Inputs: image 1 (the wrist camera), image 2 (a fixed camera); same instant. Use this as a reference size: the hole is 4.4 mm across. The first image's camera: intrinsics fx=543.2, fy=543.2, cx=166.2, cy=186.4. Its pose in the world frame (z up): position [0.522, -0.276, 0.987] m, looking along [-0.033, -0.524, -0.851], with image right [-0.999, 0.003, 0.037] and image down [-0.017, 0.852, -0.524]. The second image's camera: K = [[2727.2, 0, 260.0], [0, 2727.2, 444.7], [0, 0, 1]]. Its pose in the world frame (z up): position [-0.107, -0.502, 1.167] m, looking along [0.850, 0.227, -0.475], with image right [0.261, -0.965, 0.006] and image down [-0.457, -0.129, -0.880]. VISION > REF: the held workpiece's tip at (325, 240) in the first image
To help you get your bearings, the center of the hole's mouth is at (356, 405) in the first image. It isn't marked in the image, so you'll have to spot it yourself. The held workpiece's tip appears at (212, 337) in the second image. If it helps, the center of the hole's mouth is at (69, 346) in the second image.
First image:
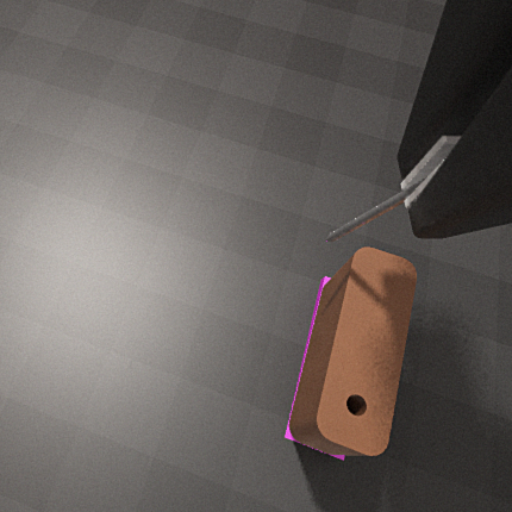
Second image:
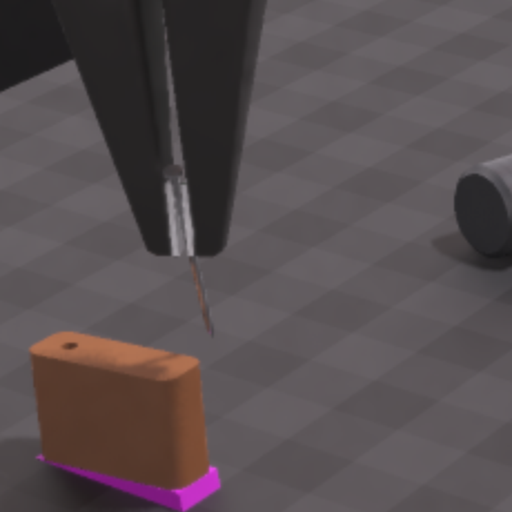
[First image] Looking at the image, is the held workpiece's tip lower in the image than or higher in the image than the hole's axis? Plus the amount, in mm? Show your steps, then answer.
Tip at (325, 240), hole at (356, 405)
Gap along the axis ≈ 2.4 mm
Pushed straight in, it lands at (323, 244)
Its miss has a component of 161.7 px toward the top of the picture
Scale that way ≈ 4.36 px/mm
Offset = 161.7 / 4.36 = 37.1 mm
Answer: higher, 37.1 mm
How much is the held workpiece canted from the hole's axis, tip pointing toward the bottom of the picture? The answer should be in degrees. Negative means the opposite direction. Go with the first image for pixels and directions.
-1
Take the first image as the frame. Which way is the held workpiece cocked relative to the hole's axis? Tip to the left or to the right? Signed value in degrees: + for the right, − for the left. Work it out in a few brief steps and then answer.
Tip at (325, 240)
30 mm back along its center line: (411, 192)
If it were straight, that would be at (366, 187)
The difference has a component of 46.9 px to the right
At about 5.12 px/mm, that's 46.9 / 5.12 = 9.2 mm
Its tail end leans asin(9.2 / 30) = 18° that way, so its tip points to the left
Answer: -18
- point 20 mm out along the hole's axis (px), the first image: (390, 397)
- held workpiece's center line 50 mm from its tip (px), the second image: (174, 177)
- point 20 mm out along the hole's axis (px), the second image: (60, 272)
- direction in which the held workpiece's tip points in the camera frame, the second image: [0.17, 0.73, 0.66]
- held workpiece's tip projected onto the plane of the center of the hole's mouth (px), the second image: (213, 346)
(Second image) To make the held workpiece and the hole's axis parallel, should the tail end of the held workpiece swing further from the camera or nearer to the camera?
further
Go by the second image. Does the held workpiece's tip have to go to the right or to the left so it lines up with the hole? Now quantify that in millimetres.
left, 35.7 mm
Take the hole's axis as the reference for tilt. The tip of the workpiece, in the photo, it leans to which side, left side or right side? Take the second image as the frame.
right
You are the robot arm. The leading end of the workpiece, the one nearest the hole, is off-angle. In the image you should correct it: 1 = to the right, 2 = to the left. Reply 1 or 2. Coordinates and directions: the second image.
2
